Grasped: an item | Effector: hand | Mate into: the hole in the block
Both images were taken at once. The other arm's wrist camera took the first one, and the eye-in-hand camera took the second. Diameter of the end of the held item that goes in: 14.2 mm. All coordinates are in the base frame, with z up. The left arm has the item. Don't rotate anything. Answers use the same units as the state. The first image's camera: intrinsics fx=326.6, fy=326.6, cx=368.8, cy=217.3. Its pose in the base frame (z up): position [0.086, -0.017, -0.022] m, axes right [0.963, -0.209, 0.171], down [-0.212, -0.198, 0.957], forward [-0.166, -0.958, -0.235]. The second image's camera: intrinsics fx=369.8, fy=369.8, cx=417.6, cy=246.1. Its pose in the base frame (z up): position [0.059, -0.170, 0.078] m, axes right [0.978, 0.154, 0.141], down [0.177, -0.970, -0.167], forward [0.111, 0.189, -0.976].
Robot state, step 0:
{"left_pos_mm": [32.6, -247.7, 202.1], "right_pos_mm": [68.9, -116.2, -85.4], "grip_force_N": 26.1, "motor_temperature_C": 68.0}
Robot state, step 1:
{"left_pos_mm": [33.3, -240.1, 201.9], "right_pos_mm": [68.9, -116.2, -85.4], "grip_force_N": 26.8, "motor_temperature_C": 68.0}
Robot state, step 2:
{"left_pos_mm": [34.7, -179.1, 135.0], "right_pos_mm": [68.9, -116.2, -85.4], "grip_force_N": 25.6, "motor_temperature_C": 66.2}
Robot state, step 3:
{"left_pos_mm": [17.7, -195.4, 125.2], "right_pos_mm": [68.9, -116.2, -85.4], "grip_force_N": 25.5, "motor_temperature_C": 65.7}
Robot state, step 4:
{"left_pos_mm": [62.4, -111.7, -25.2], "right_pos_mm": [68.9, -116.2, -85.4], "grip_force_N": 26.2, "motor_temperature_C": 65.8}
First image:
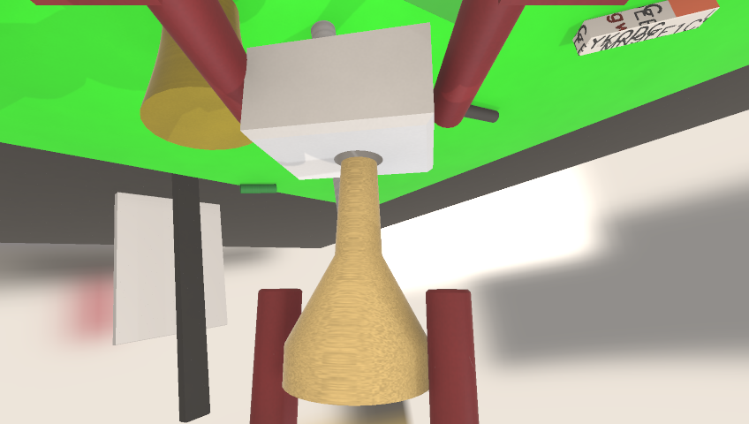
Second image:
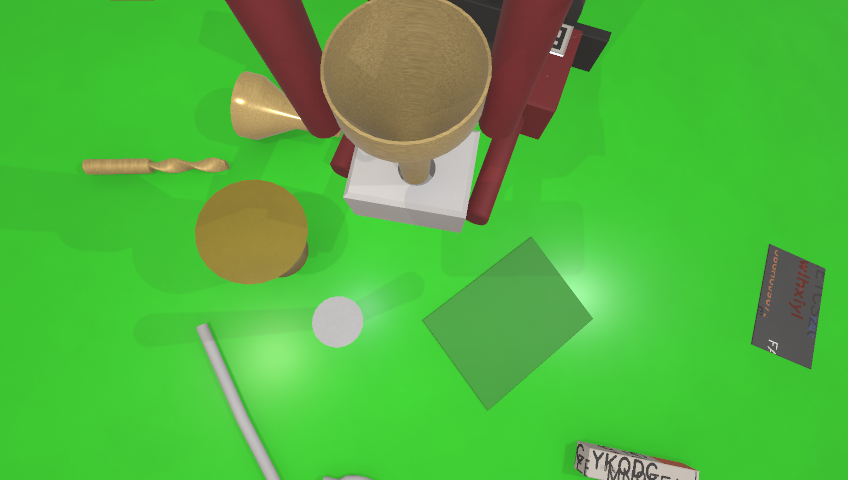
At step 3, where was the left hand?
[17.7, -195.4, 125.2]
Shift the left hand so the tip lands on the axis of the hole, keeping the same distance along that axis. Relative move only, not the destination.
[0.2, 1.7, 0.0]
